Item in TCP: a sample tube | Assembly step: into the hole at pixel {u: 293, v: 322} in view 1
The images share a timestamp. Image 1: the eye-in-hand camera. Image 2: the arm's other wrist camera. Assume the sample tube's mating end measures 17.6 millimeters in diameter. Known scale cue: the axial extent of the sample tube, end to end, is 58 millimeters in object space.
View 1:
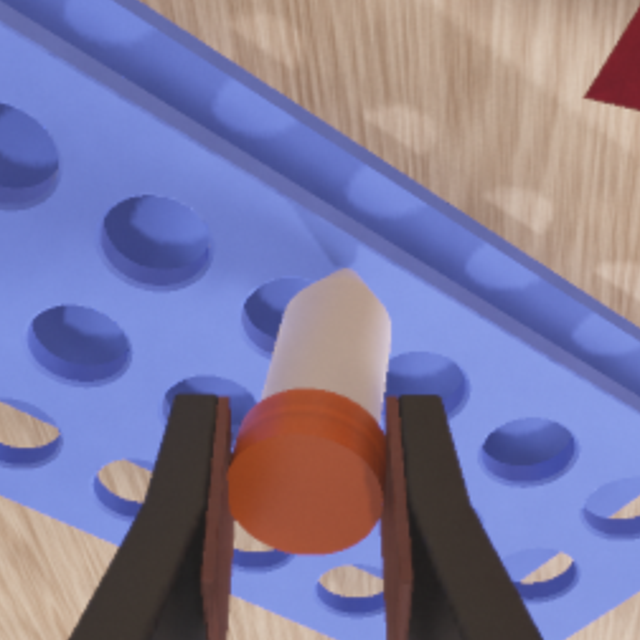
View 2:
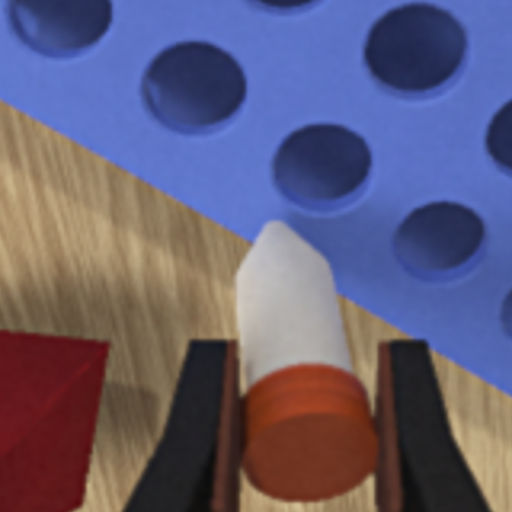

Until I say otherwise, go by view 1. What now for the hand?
Tilt the sample tube's back end 6° right and 7° away from the camera, pivoting on its leading end. Move the sample tube 9.1 mm left and 11.5 mm away from the camera. Then guide it straight in.
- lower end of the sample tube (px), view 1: [346, 279]
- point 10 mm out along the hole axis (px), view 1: [291, 359]
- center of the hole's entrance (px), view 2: [324, 170]
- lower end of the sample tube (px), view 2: [275, 229]
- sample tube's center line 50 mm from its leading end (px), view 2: [305, 422]
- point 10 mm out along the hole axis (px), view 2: [325, 195]
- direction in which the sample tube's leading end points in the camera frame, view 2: [-0.13, -0.72, 0.68]
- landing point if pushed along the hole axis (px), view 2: [275, 223]
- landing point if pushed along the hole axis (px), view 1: [346, 272]
